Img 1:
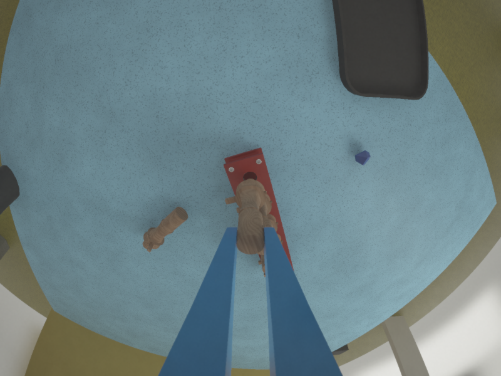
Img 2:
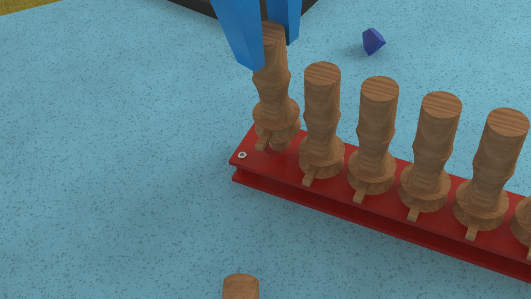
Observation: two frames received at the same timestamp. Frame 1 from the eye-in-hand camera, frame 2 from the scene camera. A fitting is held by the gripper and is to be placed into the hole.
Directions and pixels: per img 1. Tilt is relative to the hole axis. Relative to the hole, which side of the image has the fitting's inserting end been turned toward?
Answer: Right

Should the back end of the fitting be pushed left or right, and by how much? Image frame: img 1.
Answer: Right, 3°

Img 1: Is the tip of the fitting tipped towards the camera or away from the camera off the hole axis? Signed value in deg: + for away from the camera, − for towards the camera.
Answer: 0

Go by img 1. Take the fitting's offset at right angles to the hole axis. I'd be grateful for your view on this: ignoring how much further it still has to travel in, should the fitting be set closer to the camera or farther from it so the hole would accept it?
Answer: closer

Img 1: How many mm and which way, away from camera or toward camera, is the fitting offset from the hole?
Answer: 3.6 mm away from the camera.
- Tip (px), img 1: x=250, y=184
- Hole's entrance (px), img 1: x=250, y=177
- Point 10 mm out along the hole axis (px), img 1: x=250, y=183
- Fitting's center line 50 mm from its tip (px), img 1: x=250, y=219
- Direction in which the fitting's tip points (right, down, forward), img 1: [0.00, -0.50, 0.87]
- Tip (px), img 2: x=279, y=143
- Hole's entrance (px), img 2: x=275, y=146
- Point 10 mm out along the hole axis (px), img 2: x=274, y=133
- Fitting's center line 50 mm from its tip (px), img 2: x=271, y=74
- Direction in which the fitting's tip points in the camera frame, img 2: [0.10, 0.63, 0.77]
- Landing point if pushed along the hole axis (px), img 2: x=280, y=149
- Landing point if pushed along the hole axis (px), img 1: x=250, y=181
